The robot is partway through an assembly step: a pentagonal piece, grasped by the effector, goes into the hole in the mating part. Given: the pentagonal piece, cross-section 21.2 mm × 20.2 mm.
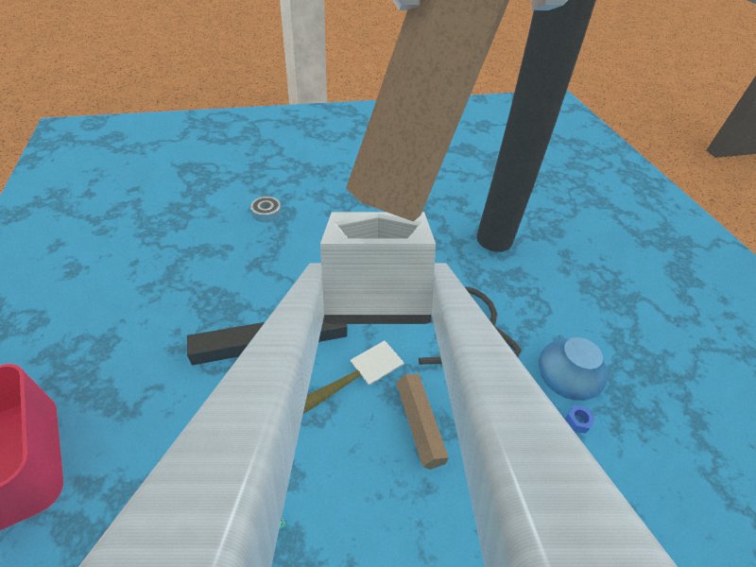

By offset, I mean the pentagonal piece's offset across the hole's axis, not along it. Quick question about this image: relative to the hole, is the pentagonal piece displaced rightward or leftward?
It's displaced rightward.
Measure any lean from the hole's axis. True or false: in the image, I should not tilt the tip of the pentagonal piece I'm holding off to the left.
True
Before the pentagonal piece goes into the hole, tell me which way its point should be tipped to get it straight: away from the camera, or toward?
Away
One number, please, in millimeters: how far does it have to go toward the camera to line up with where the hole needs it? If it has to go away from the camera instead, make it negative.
-16 mm
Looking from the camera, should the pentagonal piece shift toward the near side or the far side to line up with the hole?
Far side
